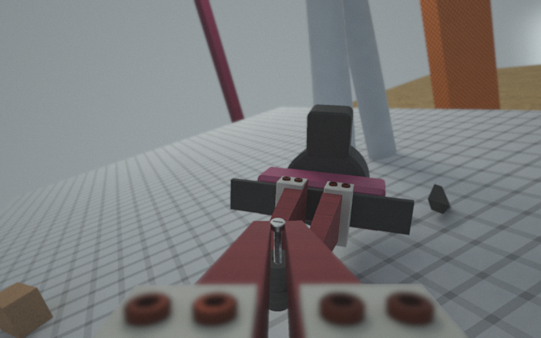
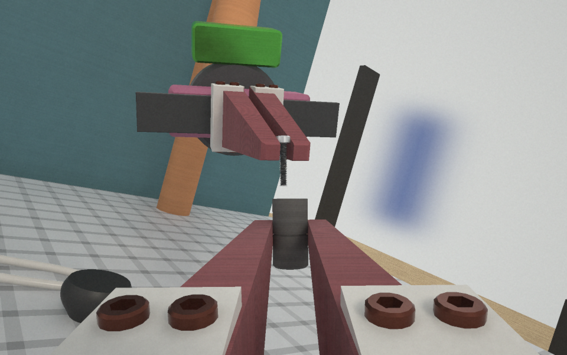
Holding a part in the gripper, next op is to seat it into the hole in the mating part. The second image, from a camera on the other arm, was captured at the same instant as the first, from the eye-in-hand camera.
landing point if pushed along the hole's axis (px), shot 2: (283, 198)
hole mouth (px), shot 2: (289, 198)
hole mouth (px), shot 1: (277, 258)
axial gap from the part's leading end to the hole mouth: 0.46 cm
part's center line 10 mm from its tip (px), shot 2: (283, 159)
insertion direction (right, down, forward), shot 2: [0.01, 1.00, -0.02]
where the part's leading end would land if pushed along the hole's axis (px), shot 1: (278, 271)
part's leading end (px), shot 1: (278, 261)
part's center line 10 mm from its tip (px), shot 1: (277, 240)
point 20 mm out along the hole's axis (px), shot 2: (289, 142)
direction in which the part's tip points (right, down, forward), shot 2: [0.01, 1.00, -0.02]
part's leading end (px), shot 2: (283, 186)

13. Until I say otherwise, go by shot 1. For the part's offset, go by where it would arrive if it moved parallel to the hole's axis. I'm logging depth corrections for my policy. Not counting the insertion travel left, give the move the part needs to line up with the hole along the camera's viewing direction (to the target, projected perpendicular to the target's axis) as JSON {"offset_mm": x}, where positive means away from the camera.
{"offset_mm": 7.6}

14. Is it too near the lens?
Yes
